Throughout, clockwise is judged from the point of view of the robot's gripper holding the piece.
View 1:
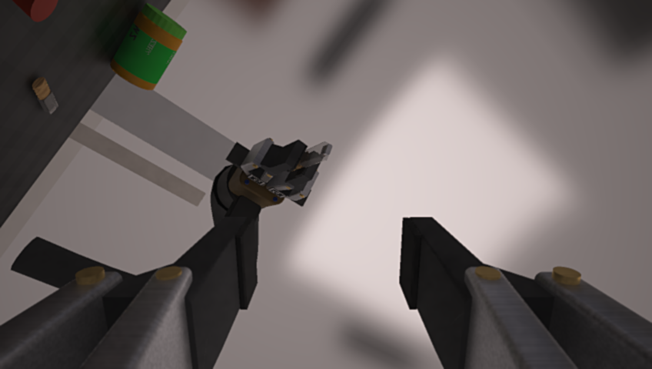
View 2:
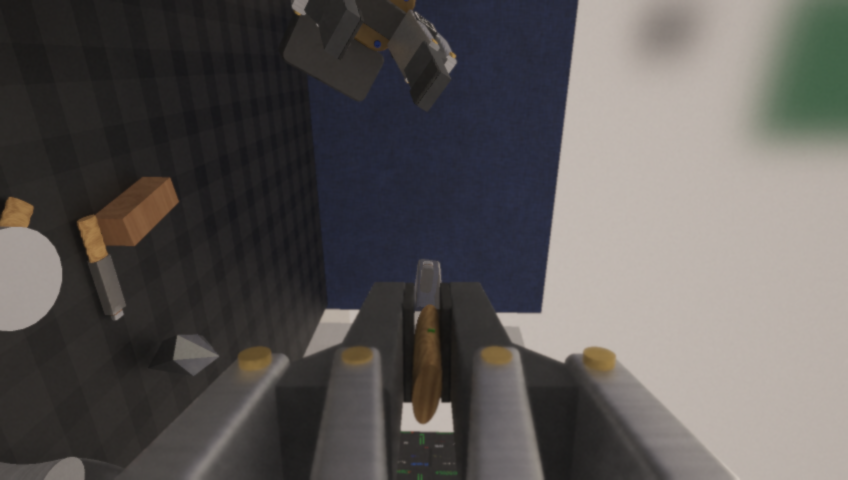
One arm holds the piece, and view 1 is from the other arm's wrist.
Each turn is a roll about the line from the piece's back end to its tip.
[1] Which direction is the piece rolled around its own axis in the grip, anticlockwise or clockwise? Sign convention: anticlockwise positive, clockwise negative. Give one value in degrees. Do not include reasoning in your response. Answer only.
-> -8

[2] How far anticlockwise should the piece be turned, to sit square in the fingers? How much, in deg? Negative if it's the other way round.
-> 8

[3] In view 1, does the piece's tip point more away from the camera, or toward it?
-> toward
